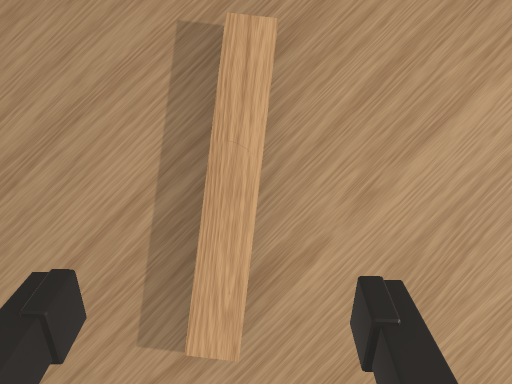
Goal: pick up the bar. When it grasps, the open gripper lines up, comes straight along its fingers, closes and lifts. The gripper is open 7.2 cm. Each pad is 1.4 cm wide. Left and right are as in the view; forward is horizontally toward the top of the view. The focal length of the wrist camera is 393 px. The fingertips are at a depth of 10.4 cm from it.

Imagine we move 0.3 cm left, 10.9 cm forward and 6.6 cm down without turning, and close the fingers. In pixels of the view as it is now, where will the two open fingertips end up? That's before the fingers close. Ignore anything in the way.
(144, 14) and (307, 17)

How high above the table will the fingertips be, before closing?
6.2 cm

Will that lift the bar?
No
